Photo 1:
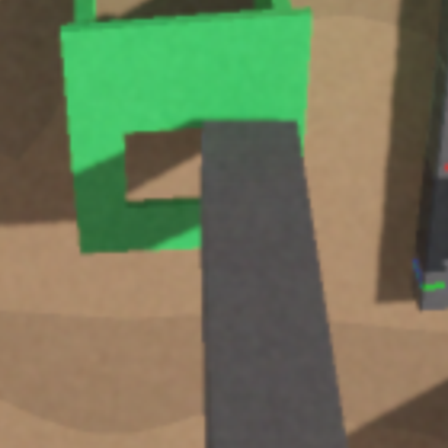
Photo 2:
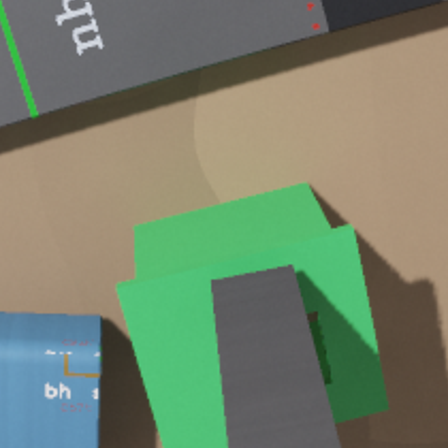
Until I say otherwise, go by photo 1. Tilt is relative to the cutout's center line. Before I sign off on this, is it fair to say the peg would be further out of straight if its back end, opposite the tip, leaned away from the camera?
No

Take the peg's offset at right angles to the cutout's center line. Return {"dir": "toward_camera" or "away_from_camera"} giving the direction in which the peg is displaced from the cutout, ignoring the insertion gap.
{"dir": "toward_camera"}

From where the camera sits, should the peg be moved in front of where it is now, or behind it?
behind

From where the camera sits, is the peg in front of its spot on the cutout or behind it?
in front

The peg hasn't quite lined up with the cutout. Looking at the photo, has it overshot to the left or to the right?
It has overshot to the right.

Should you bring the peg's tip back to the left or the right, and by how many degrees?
The left, 2.7°

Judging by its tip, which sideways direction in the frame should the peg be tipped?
Left
